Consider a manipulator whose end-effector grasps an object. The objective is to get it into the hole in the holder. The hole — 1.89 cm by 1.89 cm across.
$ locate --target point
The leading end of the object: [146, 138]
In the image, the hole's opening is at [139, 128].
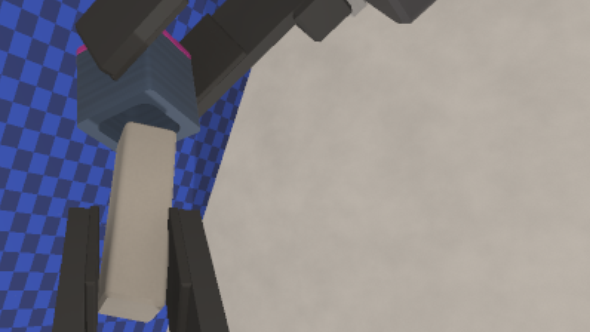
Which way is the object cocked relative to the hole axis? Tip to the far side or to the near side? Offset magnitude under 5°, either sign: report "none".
none
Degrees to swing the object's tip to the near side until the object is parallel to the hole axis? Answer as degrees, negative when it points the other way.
3
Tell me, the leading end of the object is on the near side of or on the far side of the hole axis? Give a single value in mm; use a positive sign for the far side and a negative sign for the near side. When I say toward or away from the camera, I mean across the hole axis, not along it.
0.6
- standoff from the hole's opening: 3.3 mm
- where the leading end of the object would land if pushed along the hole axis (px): [145, 128]
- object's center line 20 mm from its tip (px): [139, 200]
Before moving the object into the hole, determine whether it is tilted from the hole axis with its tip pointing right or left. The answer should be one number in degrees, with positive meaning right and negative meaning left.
8
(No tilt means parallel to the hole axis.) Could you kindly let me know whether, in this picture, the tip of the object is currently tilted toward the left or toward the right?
The tip is tilted toward the right.
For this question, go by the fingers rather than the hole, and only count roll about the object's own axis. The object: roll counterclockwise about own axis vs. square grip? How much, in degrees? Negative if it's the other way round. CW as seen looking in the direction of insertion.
-11
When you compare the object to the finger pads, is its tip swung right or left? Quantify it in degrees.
6° right
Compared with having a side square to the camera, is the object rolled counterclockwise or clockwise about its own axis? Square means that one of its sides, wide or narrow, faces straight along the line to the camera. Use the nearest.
clockwise
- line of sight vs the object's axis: 55°
